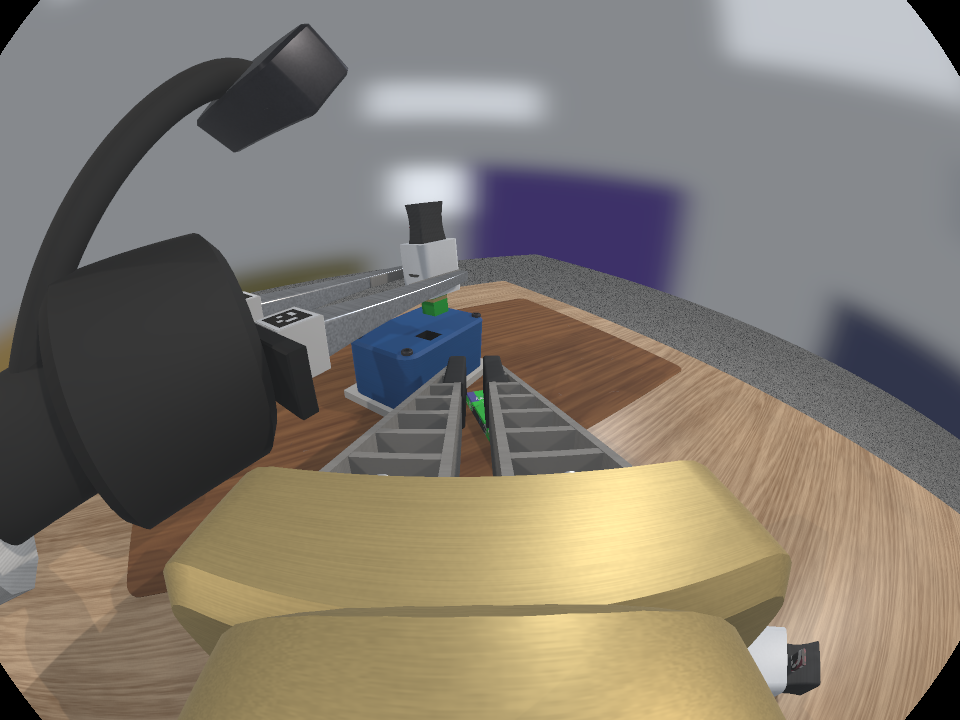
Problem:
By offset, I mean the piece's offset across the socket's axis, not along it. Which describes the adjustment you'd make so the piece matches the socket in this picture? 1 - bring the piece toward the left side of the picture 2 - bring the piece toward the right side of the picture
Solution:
1

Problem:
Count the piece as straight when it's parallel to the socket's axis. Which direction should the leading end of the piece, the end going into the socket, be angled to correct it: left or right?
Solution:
left

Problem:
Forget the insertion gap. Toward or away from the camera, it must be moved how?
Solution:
Toward the camera
